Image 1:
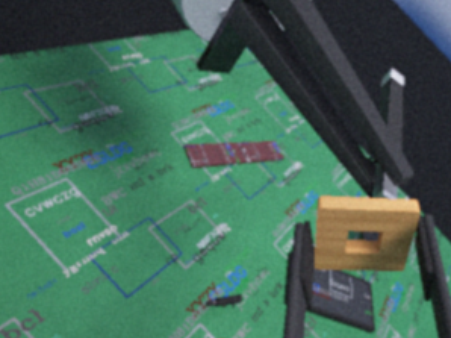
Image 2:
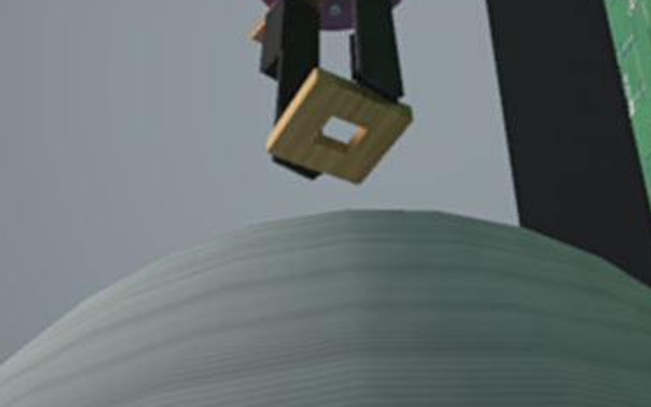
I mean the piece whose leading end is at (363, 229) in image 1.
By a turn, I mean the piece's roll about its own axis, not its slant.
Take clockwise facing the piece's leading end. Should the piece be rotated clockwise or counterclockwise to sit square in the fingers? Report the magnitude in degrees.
8° clockwise

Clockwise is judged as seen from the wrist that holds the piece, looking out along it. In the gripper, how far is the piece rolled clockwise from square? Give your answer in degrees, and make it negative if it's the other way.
8

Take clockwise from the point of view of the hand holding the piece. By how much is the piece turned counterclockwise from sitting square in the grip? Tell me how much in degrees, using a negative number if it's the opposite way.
-8
